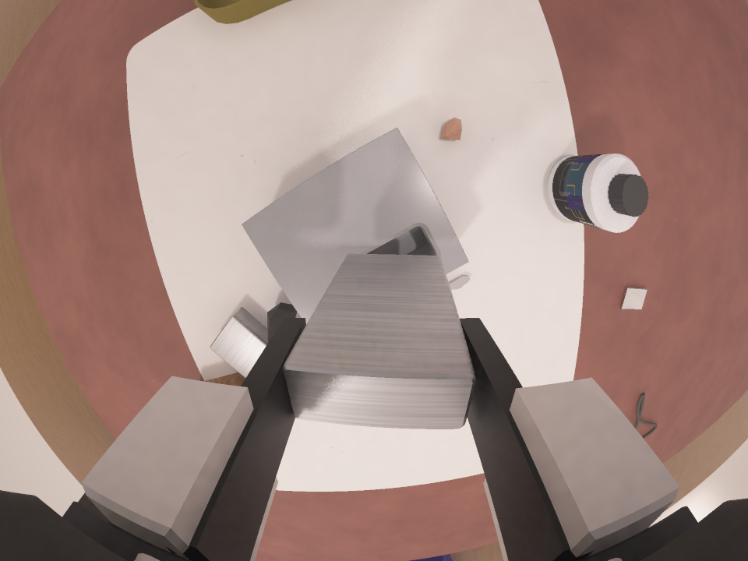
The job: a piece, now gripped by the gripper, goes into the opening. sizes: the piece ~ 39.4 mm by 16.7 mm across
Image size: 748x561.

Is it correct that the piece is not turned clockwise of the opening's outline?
No
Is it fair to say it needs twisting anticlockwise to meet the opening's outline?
Yes
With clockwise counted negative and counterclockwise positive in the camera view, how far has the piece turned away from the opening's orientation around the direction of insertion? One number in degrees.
-29.4°
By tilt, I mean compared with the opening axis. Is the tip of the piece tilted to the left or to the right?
The tip is tilted to the right.
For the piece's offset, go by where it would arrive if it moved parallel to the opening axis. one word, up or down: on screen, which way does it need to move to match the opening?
down
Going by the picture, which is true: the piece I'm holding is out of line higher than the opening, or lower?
higher
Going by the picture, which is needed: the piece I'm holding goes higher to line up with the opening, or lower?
lower
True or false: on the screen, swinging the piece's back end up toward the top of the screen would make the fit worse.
False
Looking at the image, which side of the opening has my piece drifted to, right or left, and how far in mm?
Left, 1 mm
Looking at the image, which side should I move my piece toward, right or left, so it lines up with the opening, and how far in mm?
Right, 1 mm
